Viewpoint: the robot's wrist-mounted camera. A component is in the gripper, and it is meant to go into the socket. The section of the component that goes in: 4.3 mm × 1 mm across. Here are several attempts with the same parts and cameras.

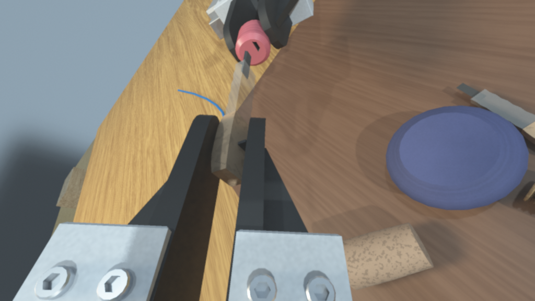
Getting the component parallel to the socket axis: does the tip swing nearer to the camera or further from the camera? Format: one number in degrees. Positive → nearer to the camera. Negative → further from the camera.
0
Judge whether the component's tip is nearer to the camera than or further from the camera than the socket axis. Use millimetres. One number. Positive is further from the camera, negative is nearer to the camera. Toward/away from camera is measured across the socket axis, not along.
-3.1
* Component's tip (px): (248, 54)
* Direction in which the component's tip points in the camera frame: [0.03, -0.80, 0.60]

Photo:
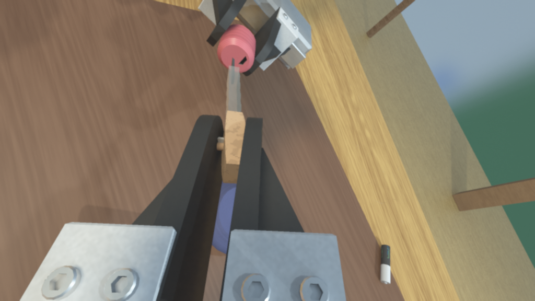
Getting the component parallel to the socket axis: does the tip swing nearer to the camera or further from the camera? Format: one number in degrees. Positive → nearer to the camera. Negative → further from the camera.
+7
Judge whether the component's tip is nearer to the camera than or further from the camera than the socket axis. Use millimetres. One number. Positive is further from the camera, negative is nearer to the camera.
-2.4
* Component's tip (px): (232, 62)
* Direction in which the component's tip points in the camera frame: [-0.11, -0.74, 0.66]
